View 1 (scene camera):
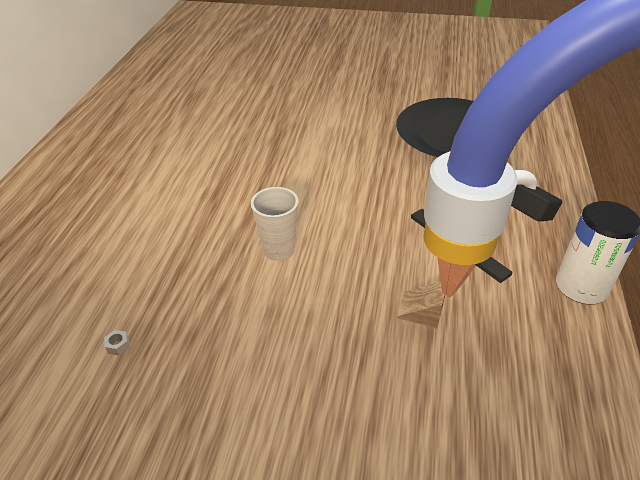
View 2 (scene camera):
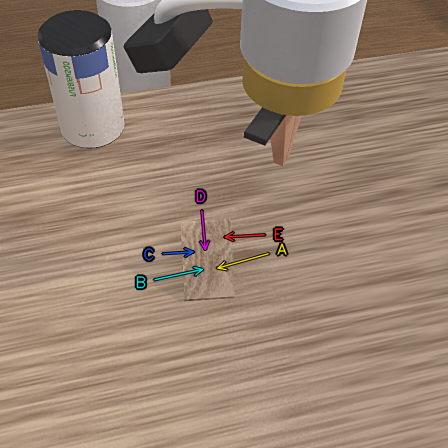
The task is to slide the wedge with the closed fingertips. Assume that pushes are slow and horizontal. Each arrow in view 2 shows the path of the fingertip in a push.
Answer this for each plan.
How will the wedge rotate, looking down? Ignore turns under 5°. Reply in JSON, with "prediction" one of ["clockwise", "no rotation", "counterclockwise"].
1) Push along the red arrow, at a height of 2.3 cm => {"prediction": "counterclockwise"}
